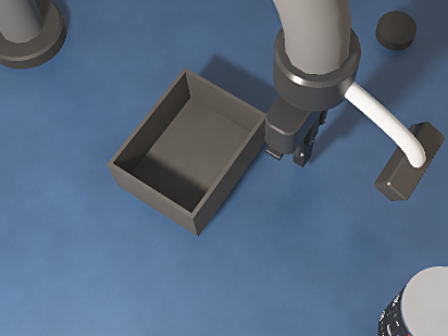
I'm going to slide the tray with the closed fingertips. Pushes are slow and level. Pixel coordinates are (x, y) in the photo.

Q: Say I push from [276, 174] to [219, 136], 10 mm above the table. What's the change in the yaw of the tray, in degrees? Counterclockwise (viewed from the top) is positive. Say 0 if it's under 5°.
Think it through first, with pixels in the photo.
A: In the photo, it goes mostly left.
The center of mass is at [191, 153]. Projected to the push's height, it's at [192, 158].
The push's line passes above the center of mass.
Pushing left, above the center of mass, turns it counterclockwise.
Answer: 22
